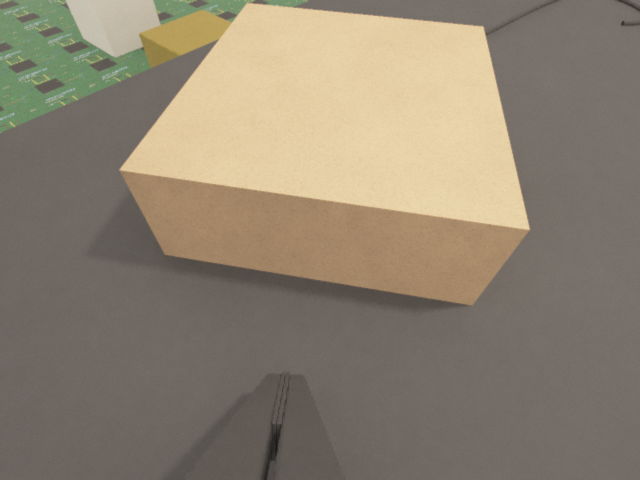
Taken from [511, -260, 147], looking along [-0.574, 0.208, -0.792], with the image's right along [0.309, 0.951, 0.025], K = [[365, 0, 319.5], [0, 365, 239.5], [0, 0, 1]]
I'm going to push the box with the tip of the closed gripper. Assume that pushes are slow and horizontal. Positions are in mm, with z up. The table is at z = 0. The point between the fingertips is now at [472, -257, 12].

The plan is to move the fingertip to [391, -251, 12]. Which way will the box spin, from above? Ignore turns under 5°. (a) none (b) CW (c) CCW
b

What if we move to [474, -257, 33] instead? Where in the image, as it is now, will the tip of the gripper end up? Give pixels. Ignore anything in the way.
[284, 375]

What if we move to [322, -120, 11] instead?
[426, 103]

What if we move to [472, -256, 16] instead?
[286, 384]
